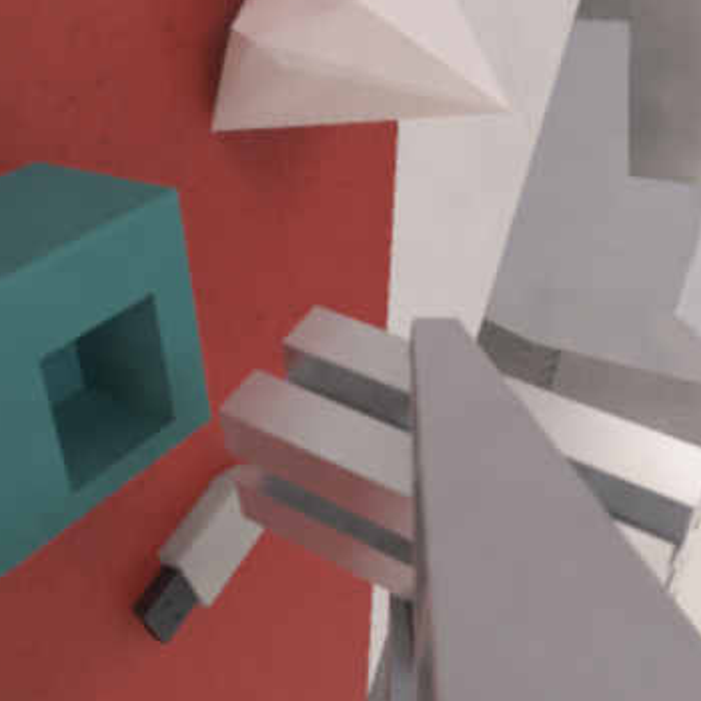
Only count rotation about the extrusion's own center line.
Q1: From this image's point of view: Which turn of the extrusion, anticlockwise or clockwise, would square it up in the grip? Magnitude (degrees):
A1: 12 degrees clockwise
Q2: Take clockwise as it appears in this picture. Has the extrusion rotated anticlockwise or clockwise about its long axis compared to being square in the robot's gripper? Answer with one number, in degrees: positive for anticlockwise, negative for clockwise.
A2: 12
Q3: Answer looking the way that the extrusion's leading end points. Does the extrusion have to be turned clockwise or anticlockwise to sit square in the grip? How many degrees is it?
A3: 12 degrees clockwise
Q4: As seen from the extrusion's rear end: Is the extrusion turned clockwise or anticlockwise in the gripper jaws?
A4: anticlockwise
